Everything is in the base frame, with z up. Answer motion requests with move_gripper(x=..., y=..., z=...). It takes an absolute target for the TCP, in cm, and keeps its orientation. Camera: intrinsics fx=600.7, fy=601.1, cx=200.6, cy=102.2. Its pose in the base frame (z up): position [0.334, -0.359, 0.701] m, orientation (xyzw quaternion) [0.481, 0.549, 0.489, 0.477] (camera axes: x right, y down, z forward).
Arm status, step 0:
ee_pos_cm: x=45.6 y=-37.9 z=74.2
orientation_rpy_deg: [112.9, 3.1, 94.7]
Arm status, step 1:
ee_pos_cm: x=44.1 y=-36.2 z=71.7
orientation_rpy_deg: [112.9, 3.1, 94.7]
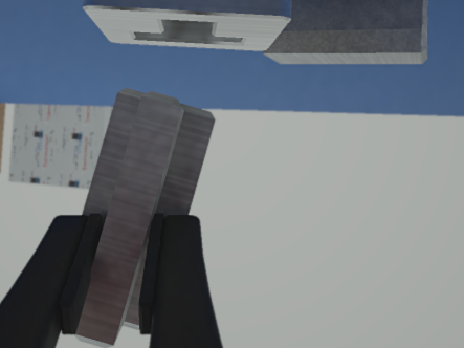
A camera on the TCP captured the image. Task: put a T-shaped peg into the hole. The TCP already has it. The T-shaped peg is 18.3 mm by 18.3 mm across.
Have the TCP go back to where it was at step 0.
move_gripper(x=45.6, y=-37.9, z=74.2)
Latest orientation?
[112.9, 3.1, 94.7]
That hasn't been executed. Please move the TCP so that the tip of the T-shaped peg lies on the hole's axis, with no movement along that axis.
move_gripper(x=44.1, y=-35.9, z=71.7)
